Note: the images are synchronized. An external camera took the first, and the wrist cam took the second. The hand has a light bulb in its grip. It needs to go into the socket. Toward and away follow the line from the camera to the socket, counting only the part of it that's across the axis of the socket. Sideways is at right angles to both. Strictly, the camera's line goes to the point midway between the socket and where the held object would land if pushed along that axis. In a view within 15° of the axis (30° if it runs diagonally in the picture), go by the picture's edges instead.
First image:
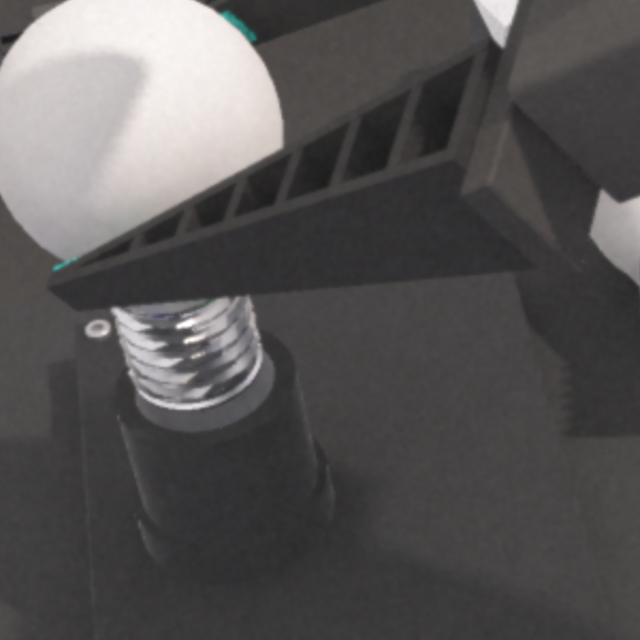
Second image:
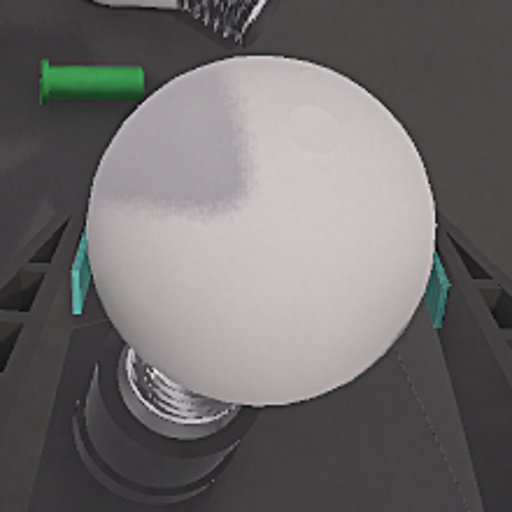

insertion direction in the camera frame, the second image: [-0.15, 0.57, 0.80]
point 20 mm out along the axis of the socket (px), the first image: [184, 305]
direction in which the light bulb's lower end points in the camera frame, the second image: [-0.15, 0.58, 0.80]
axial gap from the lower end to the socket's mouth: 3.3 mm
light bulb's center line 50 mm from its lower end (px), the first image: [144, 166]
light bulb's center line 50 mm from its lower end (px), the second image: [248, 253]
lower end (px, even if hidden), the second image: [186, 368]
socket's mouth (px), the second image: [183, 376]
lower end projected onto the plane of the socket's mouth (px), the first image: [202, 382]
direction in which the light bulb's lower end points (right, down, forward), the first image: [0.08, 0.74, 0.67]
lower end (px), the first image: [198, 370]

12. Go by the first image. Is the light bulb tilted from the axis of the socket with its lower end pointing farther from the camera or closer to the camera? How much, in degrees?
closer, 0.1°
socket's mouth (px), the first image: [204, 383]
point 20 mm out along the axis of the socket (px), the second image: [203, 339]
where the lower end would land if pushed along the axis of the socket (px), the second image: [183, 373]
